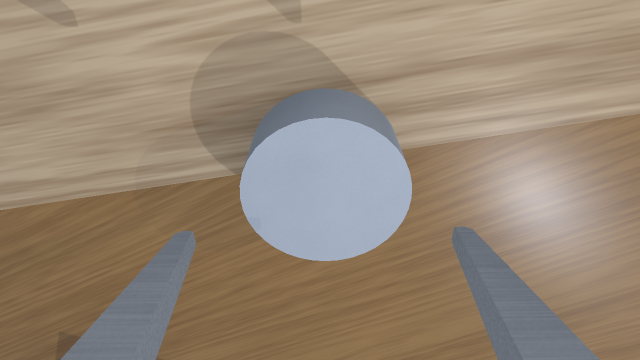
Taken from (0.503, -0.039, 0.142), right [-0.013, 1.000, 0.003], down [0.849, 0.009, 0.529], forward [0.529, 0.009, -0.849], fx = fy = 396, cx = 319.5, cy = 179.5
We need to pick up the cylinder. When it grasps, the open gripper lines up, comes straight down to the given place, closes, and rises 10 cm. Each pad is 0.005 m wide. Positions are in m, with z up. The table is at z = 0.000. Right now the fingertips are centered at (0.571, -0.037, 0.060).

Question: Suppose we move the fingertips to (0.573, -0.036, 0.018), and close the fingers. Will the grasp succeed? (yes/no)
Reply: yes

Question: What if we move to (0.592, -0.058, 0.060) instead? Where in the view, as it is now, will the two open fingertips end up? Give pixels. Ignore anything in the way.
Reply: (135, 291) and (369, 288)

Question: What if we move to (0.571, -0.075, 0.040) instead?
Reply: (87, 193) and (309, 190)

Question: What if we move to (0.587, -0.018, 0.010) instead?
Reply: (281, 186) and (455, 184)

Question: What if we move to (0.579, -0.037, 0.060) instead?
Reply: (198, 258) and (447, 254)

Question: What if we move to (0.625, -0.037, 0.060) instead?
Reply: (219, 359) and (422, 356)

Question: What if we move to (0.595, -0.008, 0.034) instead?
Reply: (305, 241) and (499, 238)
